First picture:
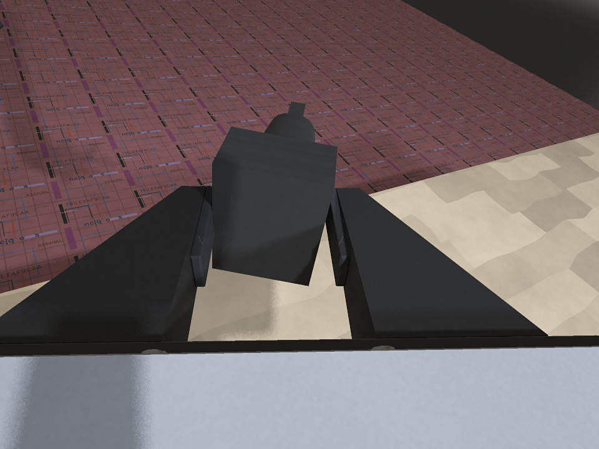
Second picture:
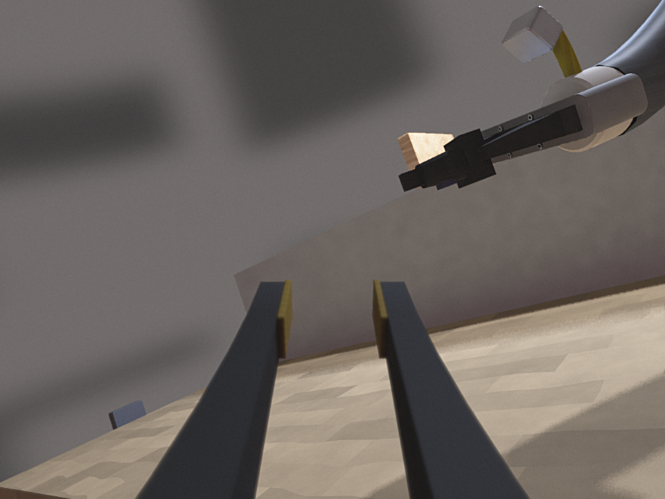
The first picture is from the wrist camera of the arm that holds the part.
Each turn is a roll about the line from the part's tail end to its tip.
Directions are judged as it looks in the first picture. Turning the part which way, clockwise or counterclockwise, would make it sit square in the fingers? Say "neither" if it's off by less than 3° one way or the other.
counterclockwise
